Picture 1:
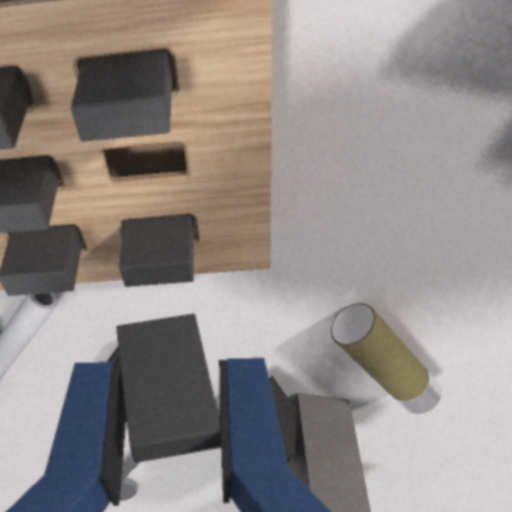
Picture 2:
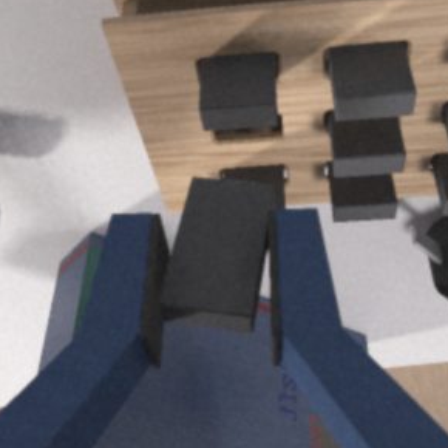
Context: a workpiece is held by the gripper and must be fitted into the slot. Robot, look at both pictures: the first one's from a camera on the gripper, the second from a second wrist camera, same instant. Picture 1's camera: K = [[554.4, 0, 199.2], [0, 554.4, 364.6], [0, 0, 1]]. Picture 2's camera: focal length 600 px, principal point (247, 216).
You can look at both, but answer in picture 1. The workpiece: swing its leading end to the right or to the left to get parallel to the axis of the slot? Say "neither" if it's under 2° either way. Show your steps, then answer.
Leading end at (157, 328)
20 mm back along its center line: (172, 419)
If it were straight, that would be at (152, 421)
The difference has a component of 19.9 px to the right
At about 6.04 px/mm, that's 19.9 / 6.04 = 3.3 mm
Its rear end leans asin(3.3 / 20) = 9° that way, so its leading end points to the left
Final answer: Right
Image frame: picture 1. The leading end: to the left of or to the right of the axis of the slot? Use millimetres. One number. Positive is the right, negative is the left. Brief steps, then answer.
Leading end at (157, 328), slot at (145, 164)
Gap along the axis ≈ 29.2 mm
Pushed straight in, it lands at (162, 224)
Its miss has a component of 21.1 px to the right
Scale that way ≈ 4.86 px/mm
Offset = 21.1 / 4.86 = 4.3 mm
Final answer: 4.3
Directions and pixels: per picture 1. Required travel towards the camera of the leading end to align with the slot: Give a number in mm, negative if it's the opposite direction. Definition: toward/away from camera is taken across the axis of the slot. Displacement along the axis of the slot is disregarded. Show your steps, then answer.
Picture 1: leading end at (157, 328), slot at (145, 164)
Picture 2: leading end at (234, 189), slot at (247, 129)
Let g be the gap along the axis, d the offset away from picture 1's camera, and s the offset to the right in picture 1
s ≈ 4.3 mm
In picture 1 it looks 28.5 mm out along the axis: 0.57 g + 0.82 d - 0.03 s = 28.5
In picture 2 it looks 10.6 mm out along the axis: 0.72 g - 0.69 d - 0.09 s = 10.6
Solving: g = 29.2 mm, d = 14.6 mm
Final answer: 14.6
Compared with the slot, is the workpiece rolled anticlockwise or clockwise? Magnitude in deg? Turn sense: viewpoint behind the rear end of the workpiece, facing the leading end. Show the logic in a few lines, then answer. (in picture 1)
Across its leading end, its midline runs from (117, 334) to (196, 322)
Matched to the slot, that would run from (118, 336) to (195, 320)
So it's rolled about 4° clockwise
Final answer: 4° clockwise
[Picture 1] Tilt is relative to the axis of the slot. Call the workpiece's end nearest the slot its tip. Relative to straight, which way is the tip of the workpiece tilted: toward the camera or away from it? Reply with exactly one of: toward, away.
away
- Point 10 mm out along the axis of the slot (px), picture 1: (142, 196)
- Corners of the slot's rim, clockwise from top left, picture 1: (100, 151), (183, 143), (188, 177), (109, 184)
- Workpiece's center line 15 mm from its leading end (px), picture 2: (218, 261)
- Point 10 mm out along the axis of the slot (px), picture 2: (247, 163)
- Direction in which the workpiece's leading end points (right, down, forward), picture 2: [0.16, -0.81, 0.56]
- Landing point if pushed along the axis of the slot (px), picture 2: (235, 78)
